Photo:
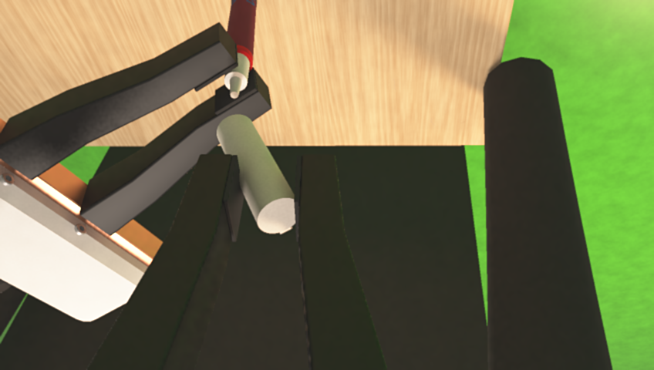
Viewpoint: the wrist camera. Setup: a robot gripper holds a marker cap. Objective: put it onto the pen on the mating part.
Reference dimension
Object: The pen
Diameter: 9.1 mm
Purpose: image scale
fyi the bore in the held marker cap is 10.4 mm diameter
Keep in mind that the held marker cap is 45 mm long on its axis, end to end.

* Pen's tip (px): (234, 94)
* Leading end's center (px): (235, 130)
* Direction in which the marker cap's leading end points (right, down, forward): [-0.41, -0.61, 0.68]
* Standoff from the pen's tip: 12.7 mm
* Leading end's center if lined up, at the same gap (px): (232, 116)
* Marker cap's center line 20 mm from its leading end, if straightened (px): (231, 169)
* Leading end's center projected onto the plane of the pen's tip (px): (237, 108)
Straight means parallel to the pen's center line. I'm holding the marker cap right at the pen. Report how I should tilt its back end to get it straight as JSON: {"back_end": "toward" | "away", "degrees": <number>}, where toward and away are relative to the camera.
{"back_end": "away", "degrees": 6.3}
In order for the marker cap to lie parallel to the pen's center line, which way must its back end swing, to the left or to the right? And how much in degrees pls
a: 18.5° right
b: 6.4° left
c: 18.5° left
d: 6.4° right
c
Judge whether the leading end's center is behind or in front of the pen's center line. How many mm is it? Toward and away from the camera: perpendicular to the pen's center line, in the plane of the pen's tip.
5.8 mm behind
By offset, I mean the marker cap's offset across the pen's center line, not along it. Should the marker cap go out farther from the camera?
No
